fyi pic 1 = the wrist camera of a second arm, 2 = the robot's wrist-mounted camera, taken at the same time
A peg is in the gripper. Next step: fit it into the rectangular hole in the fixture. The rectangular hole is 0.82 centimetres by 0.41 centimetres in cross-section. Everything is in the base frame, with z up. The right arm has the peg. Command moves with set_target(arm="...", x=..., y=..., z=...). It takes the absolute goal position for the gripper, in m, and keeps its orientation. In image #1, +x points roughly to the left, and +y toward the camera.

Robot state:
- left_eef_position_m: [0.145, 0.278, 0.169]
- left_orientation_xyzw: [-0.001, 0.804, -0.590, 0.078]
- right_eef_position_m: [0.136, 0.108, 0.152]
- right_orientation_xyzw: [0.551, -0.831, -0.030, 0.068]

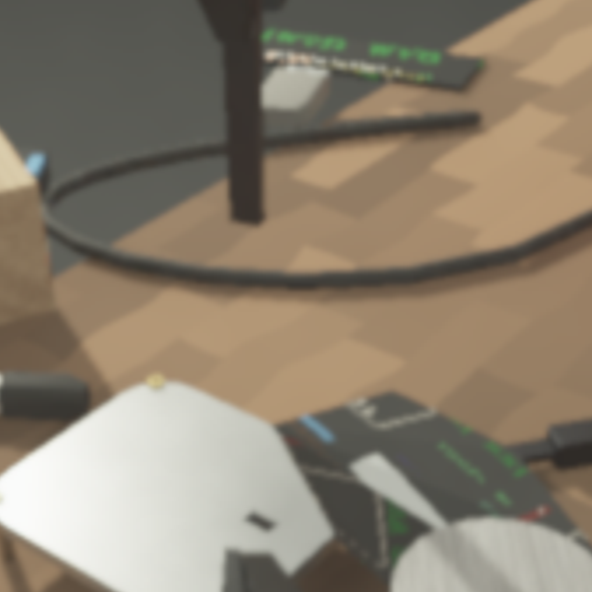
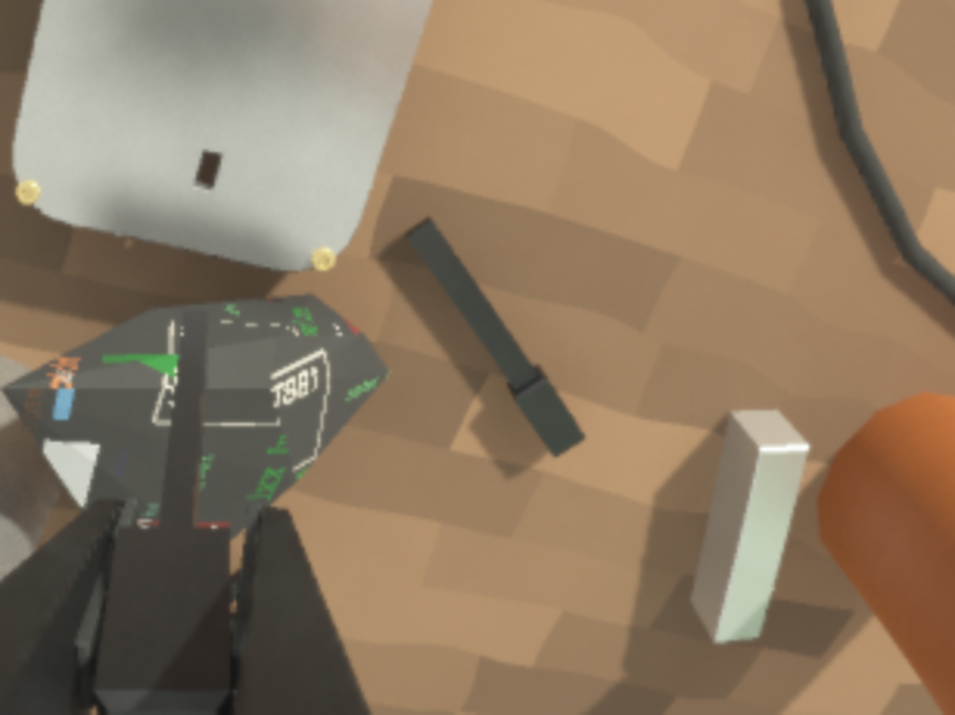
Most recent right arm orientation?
[0.551, -0.831, -0.030, 0.068]
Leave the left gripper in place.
set_target(arm="left", x=0.145, y=0.278, z=0.169)
